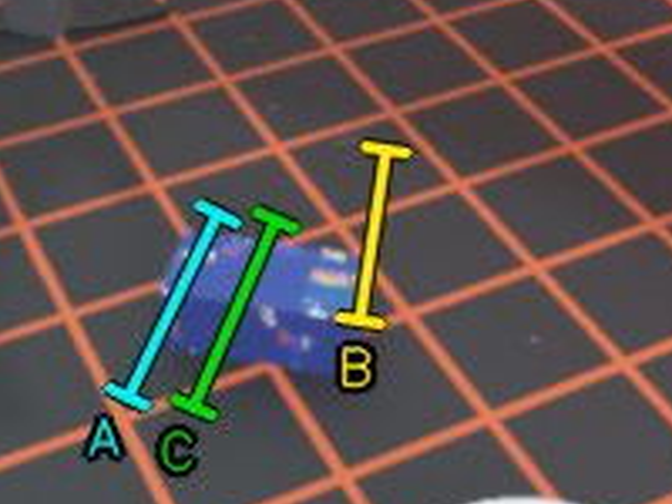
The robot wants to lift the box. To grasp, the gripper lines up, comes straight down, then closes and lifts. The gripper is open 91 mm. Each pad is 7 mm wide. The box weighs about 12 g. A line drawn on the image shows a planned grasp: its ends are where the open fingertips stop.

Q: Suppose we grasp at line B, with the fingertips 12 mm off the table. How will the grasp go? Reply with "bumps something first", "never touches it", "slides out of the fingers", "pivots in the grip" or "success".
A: bumps something first
